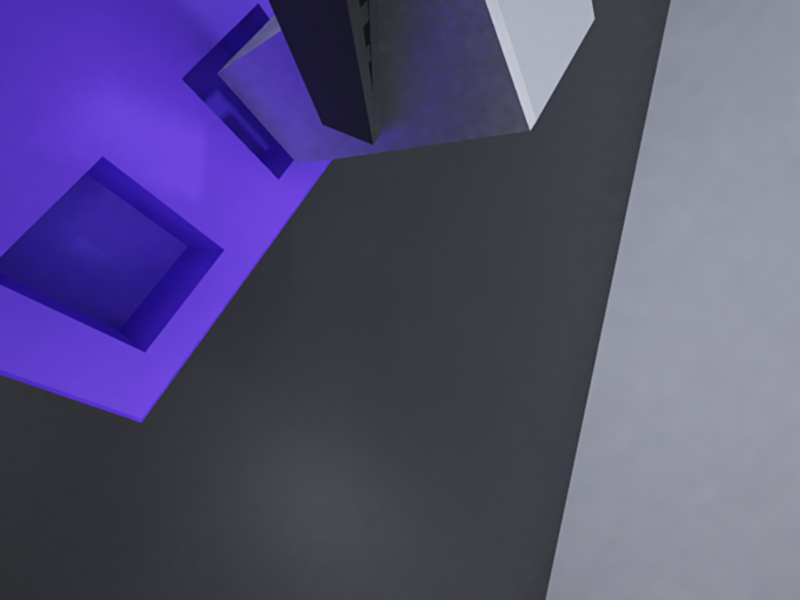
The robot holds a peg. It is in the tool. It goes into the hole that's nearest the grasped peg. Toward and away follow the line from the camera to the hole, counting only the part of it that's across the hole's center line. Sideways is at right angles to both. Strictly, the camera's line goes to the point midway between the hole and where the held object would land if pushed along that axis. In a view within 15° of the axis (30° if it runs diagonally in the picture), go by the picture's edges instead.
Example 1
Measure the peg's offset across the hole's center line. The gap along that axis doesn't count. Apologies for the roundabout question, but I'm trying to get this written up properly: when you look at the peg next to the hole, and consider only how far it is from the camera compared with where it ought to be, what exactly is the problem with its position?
It's too far from the camera
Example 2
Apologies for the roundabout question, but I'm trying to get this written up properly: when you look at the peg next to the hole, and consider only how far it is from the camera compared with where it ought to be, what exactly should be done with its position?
Move it closer to the camera
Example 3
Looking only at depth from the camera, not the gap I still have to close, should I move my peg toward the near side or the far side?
Toward the near side.
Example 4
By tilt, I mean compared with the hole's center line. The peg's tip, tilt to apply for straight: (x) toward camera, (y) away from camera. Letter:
x
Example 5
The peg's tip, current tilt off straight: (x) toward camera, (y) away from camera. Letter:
y
